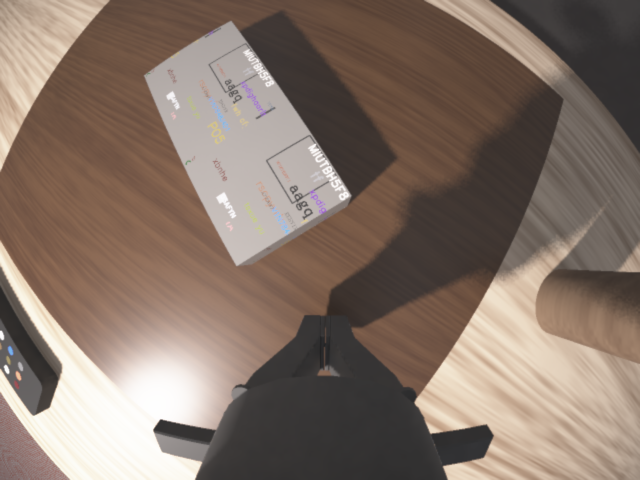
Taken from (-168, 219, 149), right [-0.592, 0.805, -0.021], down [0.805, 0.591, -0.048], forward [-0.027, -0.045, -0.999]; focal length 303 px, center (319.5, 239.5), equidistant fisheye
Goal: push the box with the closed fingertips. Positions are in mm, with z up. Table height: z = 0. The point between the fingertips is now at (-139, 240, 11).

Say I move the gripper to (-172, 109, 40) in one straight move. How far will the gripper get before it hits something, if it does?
About 36 mm

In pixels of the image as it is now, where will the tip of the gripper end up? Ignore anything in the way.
(138, 104)
